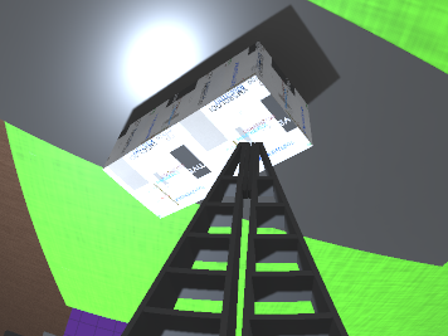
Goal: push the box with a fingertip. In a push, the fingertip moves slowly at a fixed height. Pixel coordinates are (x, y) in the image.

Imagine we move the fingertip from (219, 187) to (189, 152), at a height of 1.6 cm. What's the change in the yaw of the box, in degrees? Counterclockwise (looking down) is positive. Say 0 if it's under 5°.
-21
